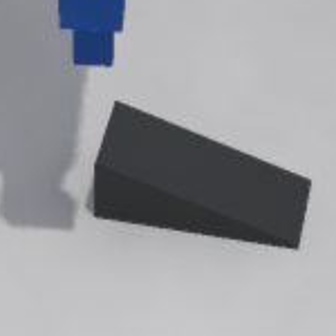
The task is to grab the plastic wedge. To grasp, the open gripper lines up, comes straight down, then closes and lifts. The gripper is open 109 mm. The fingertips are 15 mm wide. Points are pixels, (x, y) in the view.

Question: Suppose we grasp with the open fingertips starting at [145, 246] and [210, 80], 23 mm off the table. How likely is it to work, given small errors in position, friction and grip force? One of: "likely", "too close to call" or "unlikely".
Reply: too close to call
